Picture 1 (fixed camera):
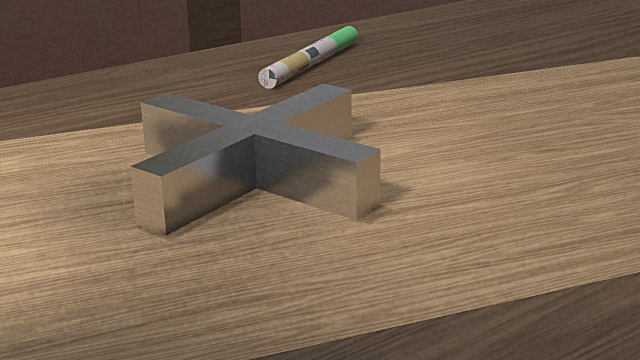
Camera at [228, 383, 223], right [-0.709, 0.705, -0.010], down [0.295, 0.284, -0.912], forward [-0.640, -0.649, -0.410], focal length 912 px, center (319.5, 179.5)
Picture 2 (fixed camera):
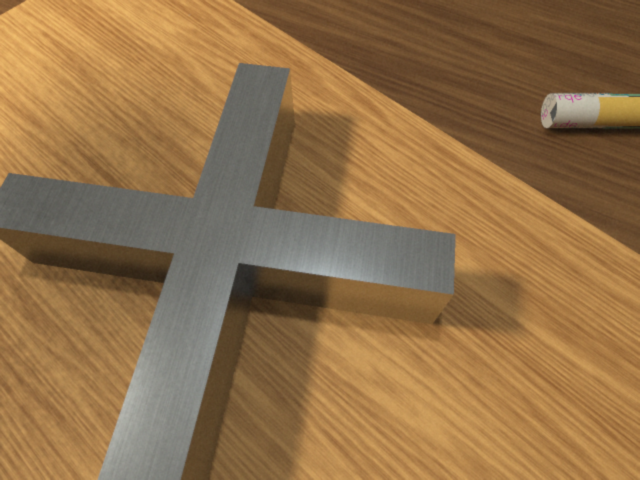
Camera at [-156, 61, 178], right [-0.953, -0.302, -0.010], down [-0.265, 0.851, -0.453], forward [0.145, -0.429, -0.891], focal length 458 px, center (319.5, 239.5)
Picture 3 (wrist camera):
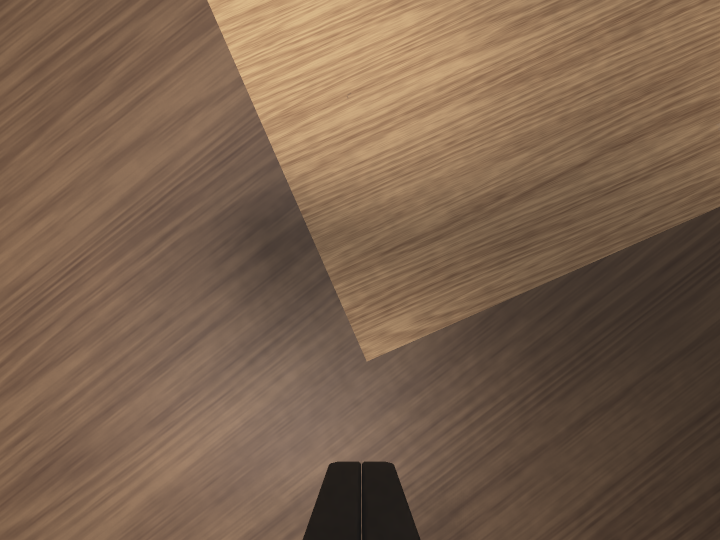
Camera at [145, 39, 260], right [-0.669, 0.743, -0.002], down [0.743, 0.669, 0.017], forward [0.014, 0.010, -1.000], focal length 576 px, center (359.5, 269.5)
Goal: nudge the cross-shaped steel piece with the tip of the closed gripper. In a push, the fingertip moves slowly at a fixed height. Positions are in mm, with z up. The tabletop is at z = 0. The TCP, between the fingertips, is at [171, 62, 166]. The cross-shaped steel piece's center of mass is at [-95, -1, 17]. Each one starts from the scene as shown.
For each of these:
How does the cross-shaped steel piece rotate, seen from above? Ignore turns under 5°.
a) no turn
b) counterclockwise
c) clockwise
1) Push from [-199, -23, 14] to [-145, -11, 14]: a
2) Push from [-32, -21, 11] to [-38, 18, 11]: b
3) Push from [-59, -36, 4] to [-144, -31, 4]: c
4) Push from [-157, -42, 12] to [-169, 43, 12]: c
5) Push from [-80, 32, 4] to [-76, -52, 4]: c
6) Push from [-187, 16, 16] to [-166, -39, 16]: b
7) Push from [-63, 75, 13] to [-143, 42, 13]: b
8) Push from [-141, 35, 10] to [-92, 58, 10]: c
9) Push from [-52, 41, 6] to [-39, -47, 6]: c
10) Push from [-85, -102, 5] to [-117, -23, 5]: c
